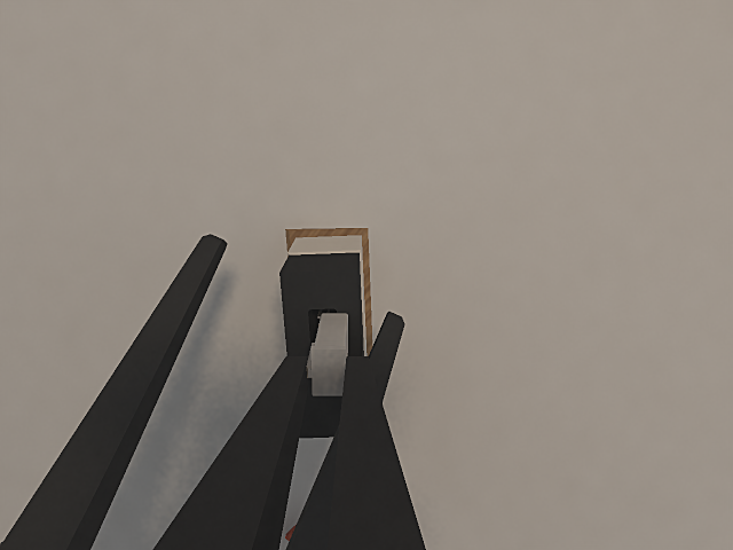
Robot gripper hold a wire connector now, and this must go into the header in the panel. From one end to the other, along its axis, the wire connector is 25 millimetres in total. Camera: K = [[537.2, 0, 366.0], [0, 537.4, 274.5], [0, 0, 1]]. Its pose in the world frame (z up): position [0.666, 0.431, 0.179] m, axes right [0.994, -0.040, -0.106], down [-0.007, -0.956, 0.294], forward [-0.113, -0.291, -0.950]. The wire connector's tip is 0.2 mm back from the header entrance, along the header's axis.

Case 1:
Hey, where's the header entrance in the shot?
(323, 327)
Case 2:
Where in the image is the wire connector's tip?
(334, 330)
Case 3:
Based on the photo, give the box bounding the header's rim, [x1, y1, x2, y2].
[307, 308, 338, 346]
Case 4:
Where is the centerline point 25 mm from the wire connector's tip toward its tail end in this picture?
(328, 372)
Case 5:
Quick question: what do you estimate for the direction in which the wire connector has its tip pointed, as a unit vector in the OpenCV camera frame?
[0.00, -0.29, 0.96]
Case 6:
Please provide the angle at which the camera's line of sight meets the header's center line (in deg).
23°
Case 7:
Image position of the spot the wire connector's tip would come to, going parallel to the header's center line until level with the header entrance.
(334, 330)
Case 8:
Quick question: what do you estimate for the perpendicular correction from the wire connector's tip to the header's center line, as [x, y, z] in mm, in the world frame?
[-3.1, 1.0, 0.3]
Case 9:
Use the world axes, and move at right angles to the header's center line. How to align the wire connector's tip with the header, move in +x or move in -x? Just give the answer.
-x
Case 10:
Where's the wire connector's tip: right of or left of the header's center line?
Right
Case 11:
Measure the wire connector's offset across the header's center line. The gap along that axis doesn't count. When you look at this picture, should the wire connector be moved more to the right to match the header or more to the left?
left
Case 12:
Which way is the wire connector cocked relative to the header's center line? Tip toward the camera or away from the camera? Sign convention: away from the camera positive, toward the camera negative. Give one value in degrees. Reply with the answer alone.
0
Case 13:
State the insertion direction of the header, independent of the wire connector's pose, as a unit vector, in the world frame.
[-0.11, 0.00, -0.99]
